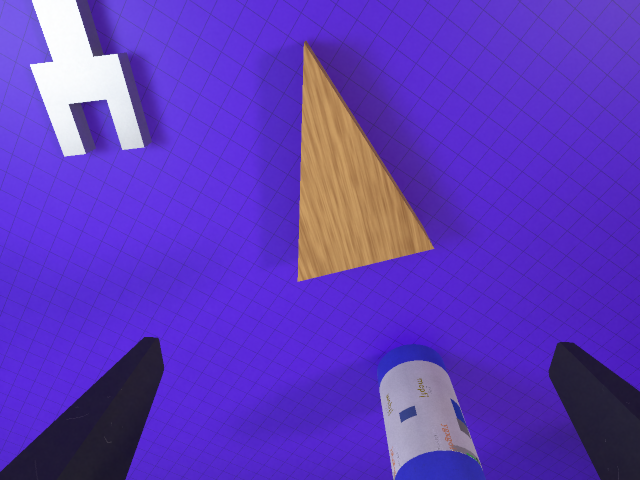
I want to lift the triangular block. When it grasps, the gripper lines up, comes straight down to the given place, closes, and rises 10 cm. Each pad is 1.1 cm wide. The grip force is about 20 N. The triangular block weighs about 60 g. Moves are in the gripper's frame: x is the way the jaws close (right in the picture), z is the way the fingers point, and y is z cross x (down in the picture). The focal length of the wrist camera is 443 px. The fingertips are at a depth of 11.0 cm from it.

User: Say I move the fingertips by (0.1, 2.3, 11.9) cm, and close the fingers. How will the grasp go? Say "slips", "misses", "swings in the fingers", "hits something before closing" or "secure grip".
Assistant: secure grip
